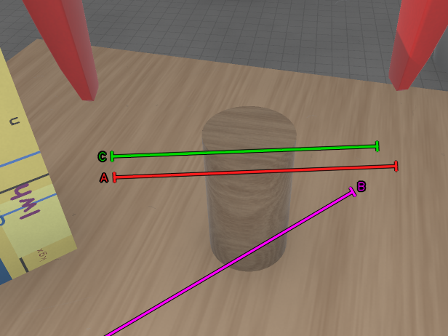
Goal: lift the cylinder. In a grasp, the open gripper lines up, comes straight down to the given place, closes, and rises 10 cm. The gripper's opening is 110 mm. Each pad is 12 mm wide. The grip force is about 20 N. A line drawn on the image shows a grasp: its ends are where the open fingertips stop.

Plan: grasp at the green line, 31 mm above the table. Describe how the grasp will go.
It slips out as the fingers close.
